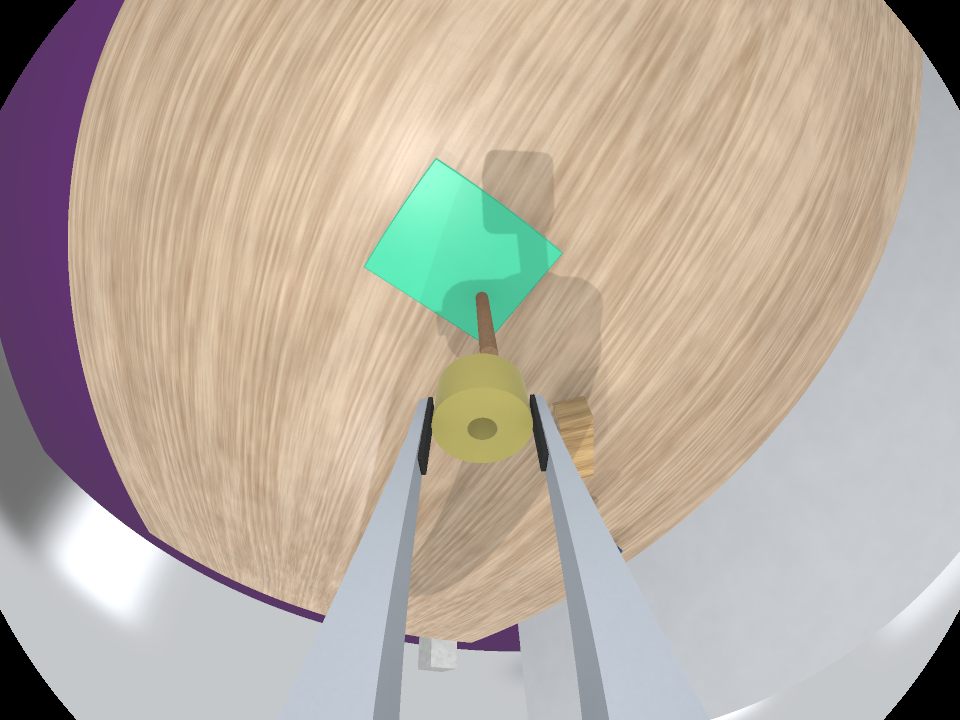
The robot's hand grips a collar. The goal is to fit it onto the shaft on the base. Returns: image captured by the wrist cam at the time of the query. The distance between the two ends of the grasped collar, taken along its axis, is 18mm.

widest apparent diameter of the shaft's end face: 12 px
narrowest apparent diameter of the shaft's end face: 11 px
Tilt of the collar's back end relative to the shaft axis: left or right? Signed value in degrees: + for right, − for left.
-1
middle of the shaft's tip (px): [489, 356]
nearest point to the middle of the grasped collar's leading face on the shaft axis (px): [494, 394]
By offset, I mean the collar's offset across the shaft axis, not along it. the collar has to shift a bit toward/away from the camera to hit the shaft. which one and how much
away, 2 mm
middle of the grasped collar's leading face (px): [481, 391]
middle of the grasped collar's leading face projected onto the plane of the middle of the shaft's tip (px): [478, 353]
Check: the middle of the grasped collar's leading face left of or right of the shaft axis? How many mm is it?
left, 4 mm
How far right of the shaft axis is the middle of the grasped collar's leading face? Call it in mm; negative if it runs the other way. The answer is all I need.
-4
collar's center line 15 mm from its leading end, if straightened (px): [483, 422]
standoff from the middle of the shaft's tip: 25 mm
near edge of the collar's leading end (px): [477, 353]
